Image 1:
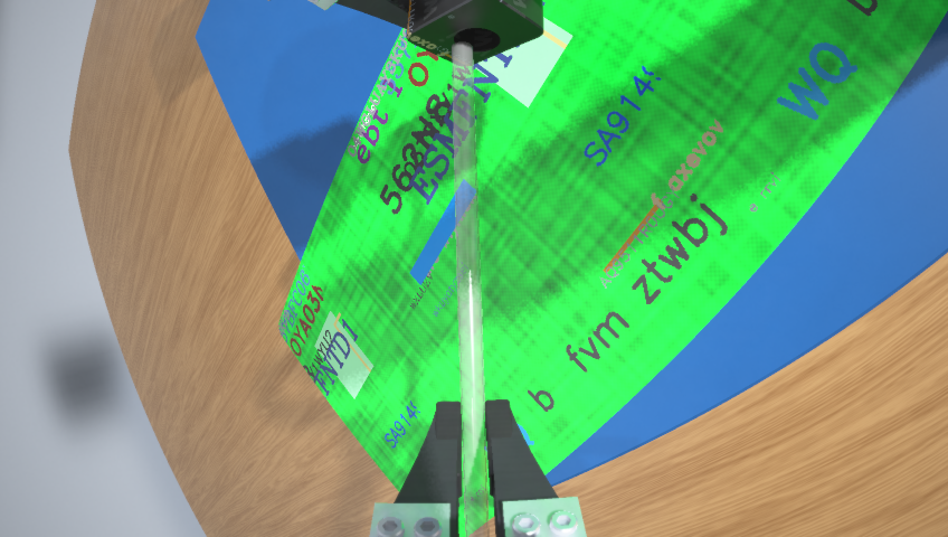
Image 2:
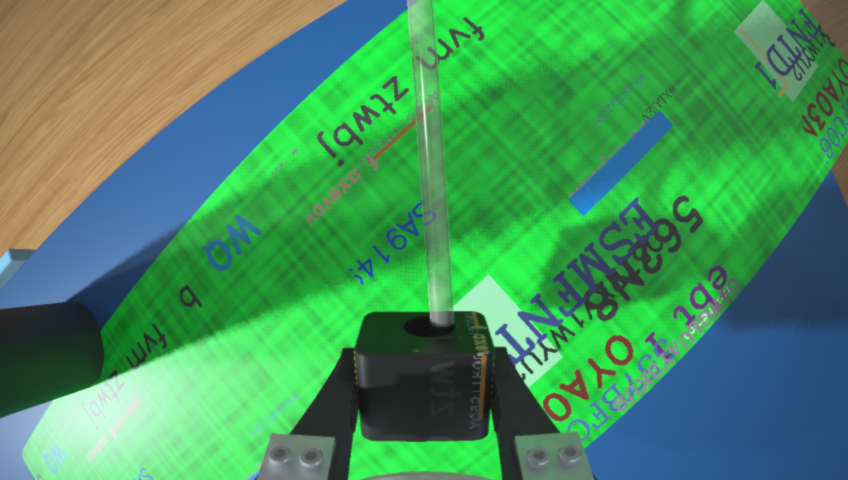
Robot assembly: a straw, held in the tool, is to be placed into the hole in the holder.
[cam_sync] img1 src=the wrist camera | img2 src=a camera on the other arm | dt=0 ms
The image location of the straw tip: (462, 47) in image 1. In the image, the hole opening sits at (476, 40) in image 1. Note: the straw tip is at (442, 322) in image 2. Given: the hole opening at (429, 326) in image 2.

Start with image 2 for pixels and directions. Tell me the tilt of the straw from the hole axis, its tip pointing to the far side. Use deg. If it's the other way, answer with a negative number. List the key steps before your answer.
If it were straight, the straw would be seen about 66° from end-on
It's seen about 66° from end-on
Its rear end leans 66 - 66 = 0°
=> 0
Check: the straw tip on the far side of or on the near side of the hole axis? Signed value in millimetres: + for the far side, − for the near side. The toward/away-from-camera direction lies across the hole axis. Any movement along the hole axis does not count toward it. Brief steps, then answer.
Image 2: tip at (442, 322), hole at (429, 326)
Image 1: tip at (462, 47), hole at (476, 40)
Let g be the gap along the axis, d the offset away from image 2's camera, and s the offset to the right in image 2
s ≈ 4.1 mm
In image 2 it looks 1.3 mm out along the axis: 0.91 g + 0.42 d - 0.01 s = 1.3
In image 1 it looks -5.1 mm across the axis (right is positive): 0.67 d - 0.74 s = -5.1
Solving: g = 2.9 mm, d = -3.1 mm
=> -3.1
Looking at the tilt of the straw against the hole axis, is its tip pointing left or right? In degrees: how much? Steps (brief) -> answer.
Tip at (442, 322)
50 mm back along its center line: (431, 158)
If it were straight, that would be at (443, 157)
The difference has a component of 11.6 px left
At about 3.54 px/mm, that's 11.6 / 3.54 = 3.3 mm
Its rear end leans asin(3.3 / 50) = 4° that way, so its tip points right
=> right, 4°
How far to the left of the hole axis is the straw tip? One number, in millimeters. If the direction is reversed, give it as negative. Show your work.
Tip at (442, 322), hole at (429, 326)
Gap along the axis ≈ 2.9 mm
Pushed straight in, it lands at (442, 330)
Its miss has a component of 13.0 px right
Scale that way ≈ 3.19 px/mm
Offset = 13.0 / 3.19 = 4.1 mm
=> -4.1
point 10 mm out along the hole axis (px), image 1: (476, 64)
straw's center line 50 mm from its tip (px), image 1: (466, 181)
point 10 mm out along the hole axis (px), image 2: (429, 297)
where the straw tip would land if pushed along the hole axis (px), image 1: (462, 40)
